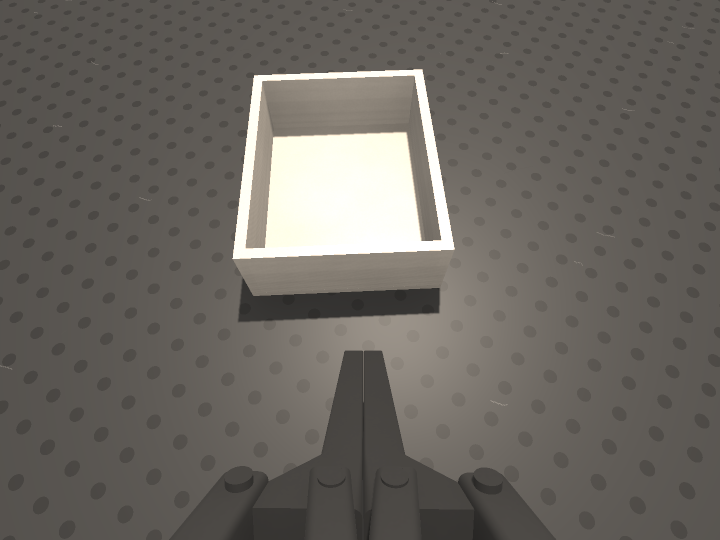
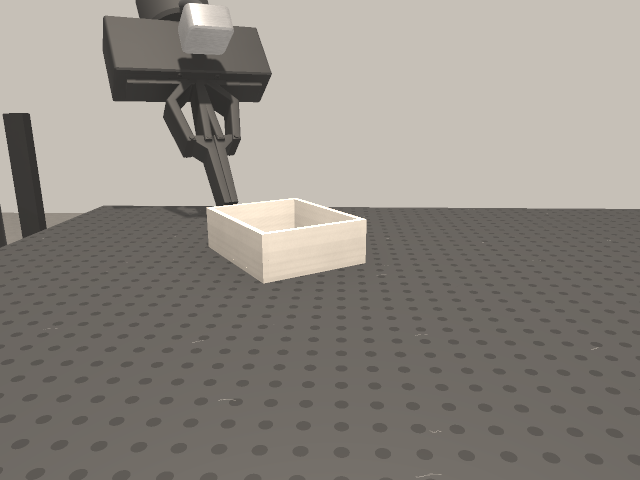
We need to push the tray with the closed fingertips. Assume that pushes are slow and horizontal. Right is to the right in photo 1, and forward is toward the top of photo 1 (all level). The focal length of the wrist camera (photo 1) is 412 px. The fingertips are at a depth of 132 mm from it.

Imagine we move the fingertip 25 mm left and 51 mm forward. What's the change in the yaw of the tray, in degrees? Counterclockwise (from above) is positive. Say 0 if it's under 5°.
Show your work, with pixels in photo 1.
The push goes from (363, 384) to (296, 248).
In photo 1, it goes mostly up.
The center of mass is at (342, 182). Projected to the push's height, it's at (342, 170).
The push's line passes left of the center of mass.
Pushing up, left of the center of mass, turns it clockwise.
Answer: -11

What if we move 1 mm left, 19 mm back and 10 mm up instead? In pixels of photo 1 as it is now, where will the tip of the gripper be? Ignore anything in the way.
(360, 443)

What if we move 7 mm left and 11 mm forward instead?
(342, 350)
